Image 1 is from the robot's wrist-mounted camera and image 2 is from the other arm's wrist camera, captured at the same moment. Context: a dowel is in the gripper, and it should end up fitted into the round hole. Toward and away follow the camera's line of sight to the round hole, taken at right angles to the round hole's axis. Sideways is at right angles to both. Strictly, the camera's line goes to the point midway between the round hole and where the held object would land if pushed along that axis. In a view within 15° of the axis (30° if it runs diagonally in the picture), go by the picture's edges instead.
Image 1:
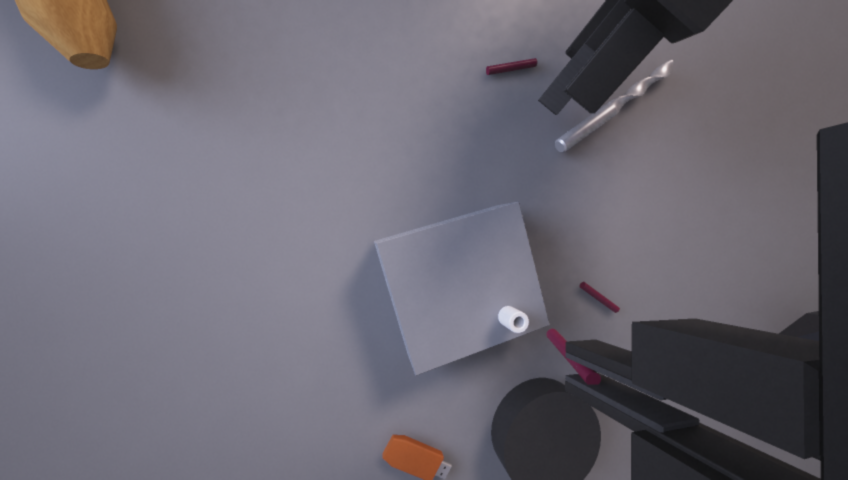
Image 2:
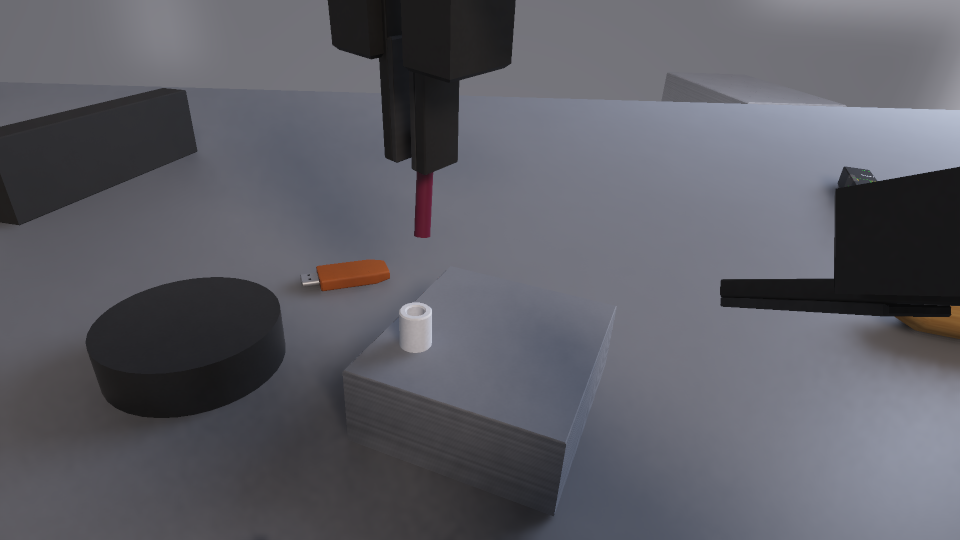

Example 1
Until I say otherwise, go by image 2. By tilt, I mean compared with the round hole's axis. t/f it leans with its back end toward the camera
false
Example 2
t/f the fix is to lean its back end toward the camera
true
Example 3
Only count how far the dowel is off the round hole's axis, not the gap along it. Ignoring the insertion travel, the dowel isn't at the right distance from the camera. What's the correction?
Move it farther from the camera.
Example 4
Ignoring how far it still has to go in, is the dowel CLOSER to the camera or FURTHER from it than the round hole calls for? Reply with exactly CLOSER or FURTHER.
CLOSER
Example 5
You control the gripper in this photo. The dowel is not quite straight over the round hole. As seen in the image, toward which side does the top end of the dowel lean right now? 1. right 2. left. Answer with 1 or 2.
1
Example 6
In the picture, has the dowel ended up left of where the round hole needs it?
No
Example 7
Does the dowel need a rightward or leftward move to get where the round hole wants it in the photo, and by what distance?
Leftward, 1.7 mm
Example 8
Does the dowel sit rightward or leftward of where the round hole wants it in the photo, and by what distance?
Rightward, 1.7 mm
